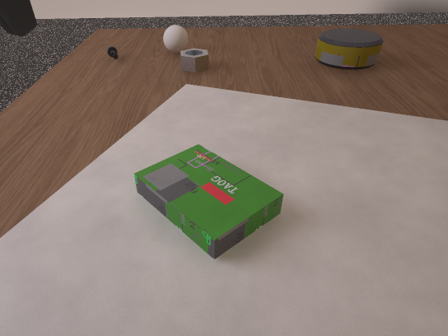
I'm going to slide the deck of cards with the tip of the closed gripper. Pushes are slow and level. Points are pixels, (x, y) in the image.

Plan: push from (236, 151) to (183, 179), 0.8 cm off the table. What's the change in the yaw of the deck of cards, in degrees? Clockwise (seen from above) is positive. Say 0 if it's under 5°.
-34
